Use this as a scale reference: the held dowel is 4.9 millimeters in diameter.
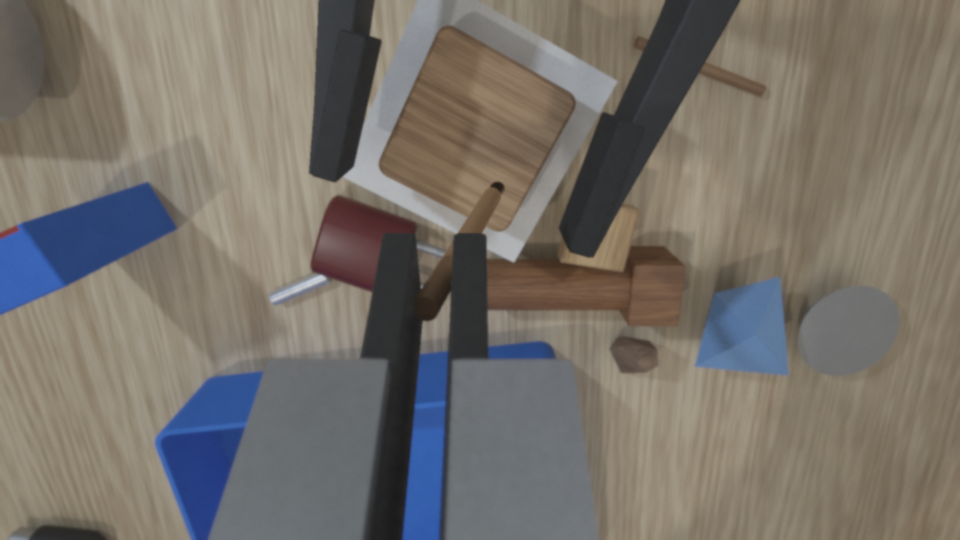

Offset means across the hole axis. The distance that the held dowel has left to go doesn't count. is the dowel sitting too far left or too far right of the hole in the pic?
too far left
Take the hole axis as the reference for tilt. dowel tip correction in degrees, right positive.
-13
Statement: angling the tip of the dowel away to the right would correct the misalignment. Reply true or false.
false
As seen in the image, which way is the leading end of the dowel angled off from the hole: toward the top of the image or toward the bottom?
top
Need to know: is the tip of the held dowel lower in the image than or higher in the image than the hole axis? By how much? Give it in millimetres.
higher, 5.7 mm
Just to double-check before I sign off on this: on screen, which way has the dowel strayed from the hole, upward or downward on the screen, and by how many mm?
Upward, 5.7 mm
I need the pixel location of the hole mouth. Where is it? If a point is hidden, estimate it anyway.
(497, 188)
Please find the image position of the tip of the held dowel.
(492, 196)
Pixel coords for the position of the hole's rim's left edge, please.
(489, 188)
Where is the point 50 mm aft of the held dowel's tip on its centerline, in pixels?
(440, 283)
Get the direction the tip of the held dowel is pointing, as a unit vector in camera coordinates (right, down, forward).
[0.22, -0.45, 0.87]
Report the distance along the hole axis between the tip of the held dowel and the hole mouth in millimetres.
Unclear from nearly end-on: about 30 to 49 mm. A side view would settle it.
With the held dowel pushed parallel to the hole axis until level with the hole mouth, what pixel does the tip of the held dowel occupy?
(489, 171)
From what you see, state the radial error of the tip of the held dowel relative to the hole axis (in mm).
6.4 mm
